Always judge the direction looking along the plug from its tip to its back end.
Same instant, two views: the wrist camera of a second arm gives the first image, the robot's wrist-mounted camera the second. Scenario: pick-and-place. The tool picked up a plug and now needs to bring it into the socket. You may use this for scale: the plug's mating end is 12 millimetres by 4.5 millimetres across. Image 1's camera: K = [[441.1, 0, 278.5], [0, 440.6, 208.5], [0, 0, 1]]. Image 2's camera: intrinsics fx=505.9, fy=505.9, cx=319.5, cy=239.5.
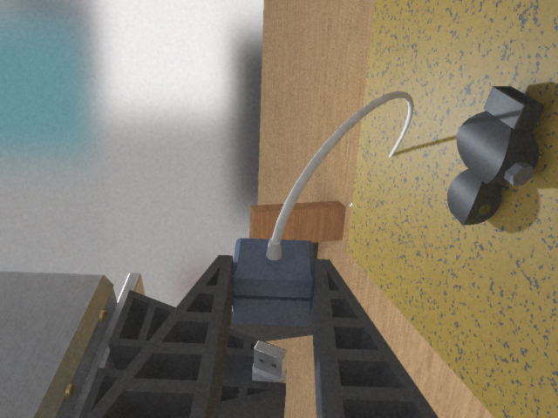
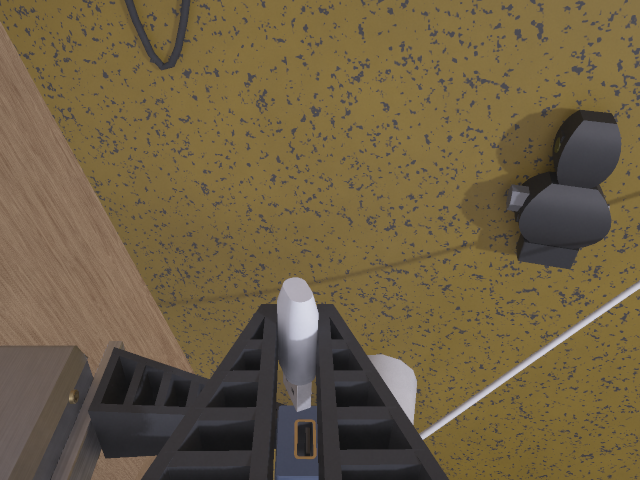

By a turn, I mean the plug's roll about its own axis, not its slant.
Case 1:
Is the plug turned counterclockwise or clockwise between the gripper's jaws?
clockwise
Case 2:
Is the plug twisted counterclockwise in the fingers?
no
